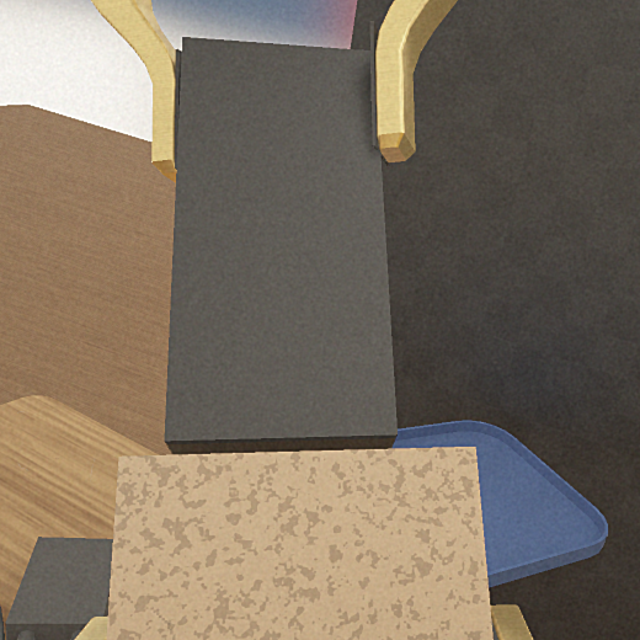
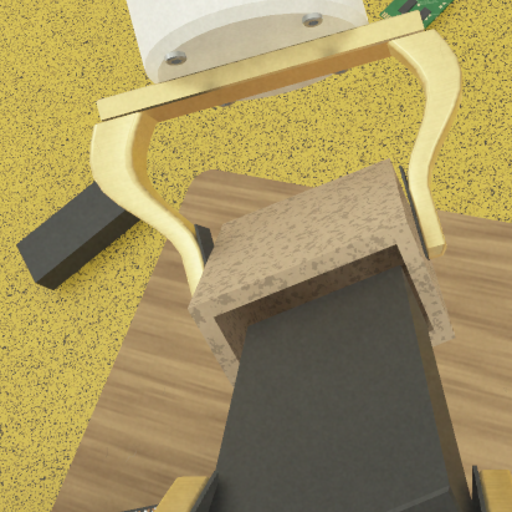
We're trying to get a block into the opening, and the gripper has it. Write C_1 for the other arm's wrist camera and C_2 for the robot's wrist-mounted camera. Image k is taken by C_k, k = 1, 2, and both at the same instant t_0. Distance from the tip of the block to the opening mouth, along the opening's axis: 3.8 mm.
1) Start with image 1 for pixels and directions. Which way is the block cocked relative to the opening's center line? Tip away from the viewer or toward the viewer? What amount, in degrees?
0 deg

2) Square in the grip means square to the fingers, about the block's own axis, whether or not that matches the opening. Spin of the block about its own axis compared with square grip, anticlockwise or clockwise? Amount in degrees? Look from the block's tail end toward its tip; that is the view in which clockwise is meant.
22 deg anticlockwise

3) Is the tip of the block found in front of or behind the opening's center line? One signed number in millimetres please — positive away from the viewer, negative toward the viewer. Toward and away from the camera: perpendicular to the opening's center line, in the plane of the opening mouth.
-0.5

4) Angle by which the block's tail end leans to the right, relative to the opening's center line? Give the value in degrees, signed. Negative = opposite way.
0
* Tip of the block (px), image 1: (285, 453)
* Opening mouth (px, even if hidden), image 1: (304, 476)
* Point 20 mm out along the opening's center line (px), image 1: (303, 363)
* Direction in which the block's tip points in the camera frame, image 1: [0.08, 0.94, -0.34]
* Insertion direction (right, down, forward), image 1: [0.08, 0.94, -0.33]
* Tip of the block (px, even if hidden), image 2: (339, 324)
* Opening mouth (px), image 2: (327, 323)
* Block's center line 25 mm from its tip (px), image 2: (340, 379)
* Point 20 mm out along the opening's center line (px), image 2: (326, 366)
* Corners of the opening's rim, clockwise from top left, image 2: (213, 317), (396, 243), (434, 330), (260, 400)
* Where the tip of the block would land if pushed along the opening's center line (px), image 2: (339, 316)
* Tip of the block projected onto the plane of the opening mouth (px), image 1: (285, 476)

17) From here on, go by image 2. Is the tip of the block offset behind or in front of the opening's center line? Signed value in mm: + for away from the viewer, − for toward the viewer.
-1.7

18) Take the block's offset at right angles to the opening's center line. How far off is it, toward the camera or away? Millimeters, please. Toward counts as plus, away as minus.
+1.7 mm
